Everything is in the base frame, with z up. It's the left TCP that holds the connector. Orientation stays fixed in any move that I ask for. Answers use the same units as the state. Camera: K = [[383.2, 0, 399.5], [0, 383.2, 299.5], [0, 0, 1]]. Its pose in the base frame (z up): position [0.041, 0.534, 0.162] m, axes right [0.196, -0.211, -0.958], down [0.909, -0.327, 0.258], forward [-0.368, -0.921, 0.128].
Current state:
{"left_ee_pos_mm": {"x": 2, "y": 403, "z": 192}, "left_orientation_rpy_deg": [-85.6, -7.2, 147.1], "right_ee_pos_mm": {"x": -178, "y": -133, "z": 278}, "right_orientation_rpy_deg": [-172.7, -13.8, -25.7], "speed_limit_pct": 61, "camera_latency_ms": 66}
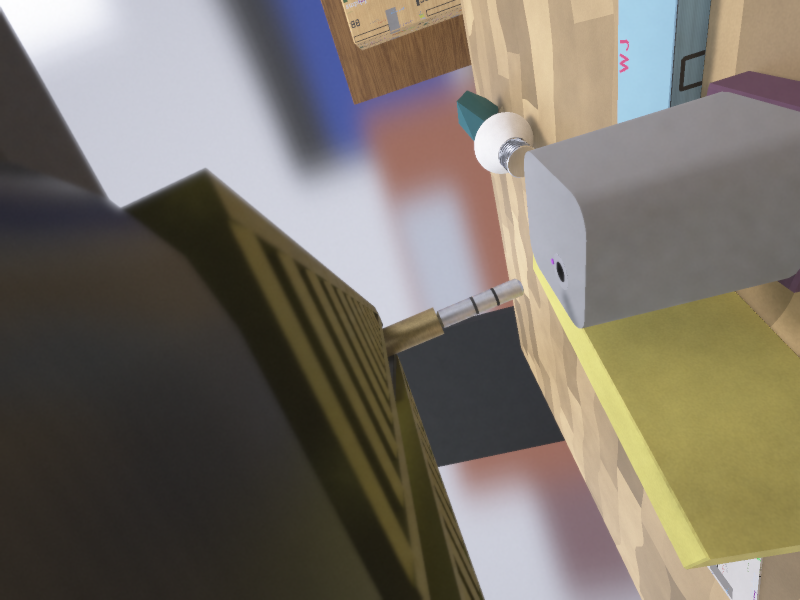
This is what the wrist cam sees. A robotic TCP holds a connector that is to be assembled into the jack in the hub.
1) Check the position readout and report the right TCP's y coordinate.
-133
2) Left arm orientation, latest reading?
[-85.6, -7.2, 147.1]
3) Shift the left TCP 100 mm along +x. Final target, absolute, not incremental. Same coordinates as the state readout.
{"x": 102, "y": 403, "z": 192}
